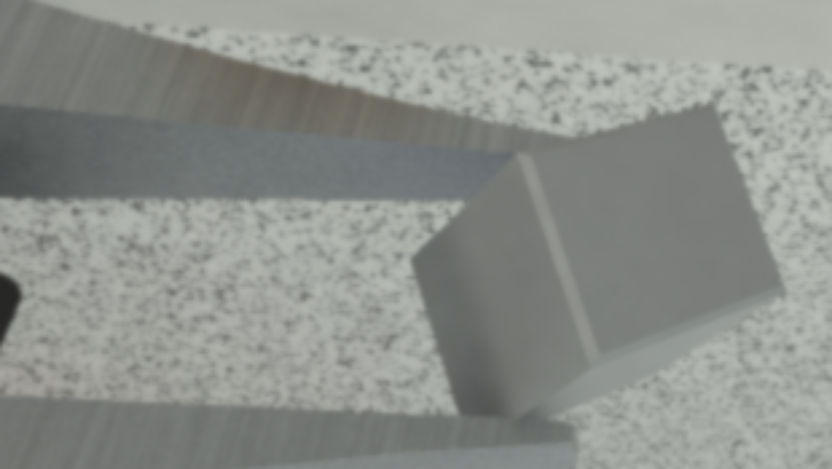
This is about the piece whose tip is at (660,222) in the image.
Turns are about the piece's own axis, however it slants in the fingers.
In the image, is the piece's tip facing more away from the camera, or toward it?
toward
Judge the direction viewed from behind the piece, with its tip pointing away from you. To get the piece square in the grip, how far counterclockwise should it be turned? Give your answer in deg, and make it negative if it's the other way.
30.1
